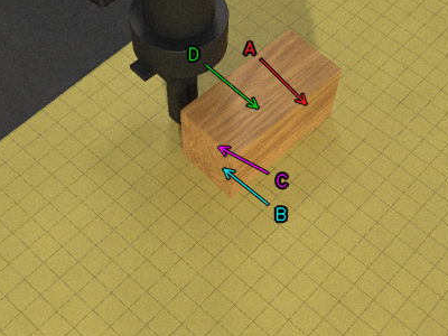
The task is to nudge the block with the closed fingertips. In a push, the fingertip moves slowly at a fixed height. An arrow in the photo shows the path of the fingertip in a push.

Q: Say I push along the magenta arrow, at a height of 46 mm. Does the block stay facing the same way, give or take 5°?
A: No
